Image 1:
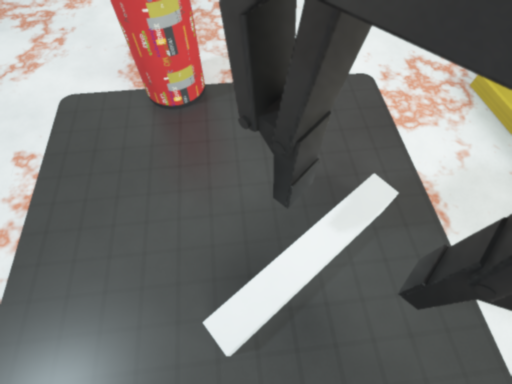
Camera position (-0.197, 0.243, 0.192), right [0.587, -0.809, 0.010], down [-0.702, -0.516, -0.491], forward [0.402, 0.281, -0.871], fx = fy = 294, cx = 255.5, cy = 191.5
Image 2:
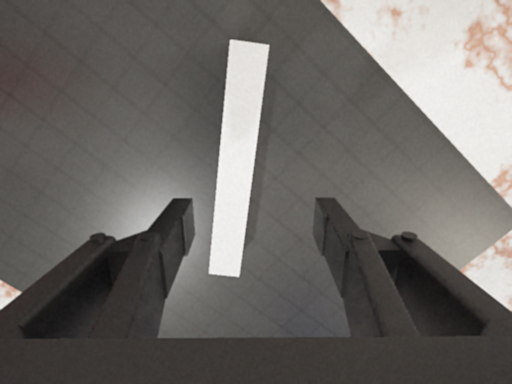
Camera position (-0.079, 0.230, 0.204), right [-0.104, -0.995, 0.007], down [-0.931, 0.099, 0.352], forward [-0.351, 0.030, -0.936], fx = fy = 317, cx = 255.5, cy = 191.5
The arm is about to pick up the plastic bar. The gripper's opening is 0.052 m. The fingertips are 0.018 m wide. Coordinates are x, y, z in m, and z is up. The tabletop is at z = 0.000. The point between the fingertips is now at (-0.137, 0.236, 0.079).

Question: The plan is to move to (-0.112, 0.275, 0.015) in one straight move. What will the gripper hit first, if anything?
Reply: The plastic bar

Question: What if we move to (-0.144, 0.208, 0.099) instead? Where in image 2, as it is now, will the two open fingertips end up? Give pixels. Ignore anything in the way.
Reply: (262, 250) and (399, 249)

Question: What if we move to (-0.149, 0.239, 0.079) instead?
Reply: (193, 241) and (309, 241)
